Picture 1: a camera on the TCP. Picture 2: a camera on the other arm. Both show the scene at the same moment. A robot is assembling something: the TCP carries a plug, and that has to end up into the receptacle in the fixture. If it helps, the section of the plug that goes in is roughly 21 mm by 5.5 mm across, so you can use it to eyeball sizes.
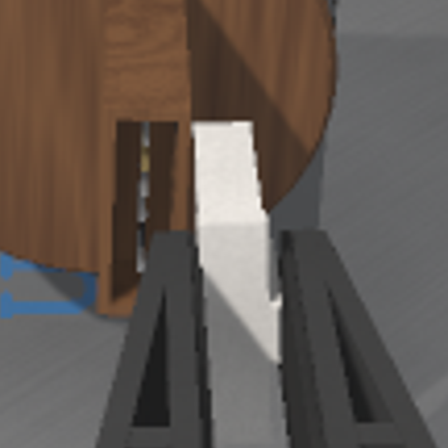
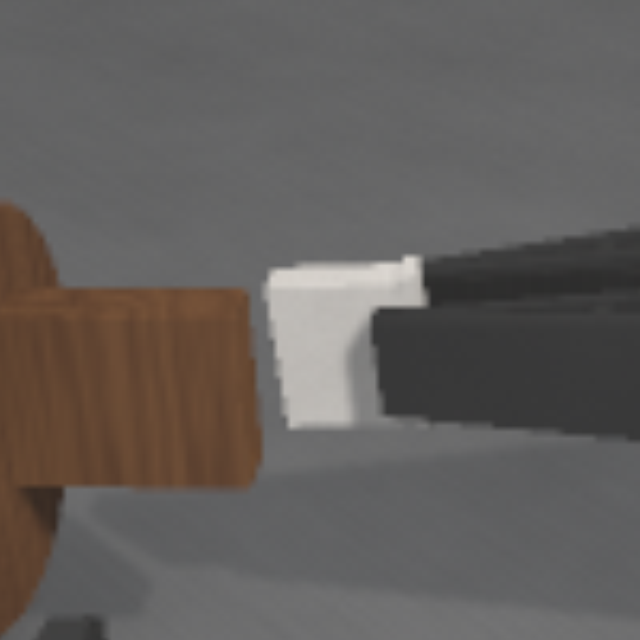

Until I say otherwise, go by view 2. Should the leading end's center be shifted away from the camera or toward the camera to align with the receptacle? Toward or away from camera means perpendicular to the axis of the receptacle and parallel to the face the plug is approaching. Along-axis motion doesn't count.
Toward

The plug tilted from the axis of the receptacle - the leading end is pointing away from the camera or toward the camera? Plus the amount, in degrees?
1 degree away

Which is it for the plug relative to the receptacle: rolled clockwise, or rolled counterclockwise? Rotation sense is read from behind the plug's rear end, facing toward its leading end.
Counterclockwise

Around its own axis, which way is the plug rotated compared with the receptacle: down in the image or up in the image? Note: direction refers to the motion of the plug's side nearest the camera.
Down

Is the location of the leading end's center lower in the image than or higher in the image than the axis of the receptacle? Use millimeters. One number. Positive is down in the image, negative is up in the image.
-5.3

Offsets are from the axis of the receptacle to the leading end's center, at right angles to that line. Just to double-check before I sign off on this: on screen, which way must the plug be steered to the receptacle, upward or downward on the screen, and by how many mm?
Downward, 5.3 mm

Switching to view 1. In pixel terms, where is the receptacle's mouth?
(143, 215)

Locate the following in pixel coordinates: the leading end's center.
(224, 216)

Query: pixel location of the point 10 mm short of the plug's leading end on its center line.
(229, 274)

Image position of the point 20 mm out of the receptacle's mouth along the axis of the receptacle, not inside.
(144, 343)

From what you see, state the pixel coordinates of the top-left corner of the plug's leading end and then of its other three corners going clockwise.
(193, 122), (249, 120), (253, 307), (199, 309)

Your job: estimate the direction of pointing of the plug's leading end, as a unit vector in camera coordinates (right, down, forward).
[-0.01, -0.31, 0.95]

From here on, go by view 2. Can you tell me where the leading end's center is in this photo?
(278, 348)

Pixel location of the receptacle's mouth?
(248, 389)

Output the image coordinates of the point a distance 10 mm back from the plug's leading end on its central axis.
(353, 345)

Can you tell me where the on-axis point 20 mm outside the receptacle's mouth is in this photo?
(403, 390)

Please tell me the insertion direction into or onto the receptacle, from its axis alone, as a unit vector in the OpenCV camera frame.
[-0.99, 0.01, 0.12]

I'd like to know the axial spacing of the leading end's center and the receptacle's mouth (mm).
2.5

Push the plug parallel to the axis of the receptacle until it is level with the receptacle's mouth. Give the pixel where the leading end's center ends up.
(260, 348)

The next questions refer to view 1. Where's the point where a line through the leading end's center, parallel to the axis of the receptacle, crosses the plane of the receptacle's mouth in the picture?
(222, 202)
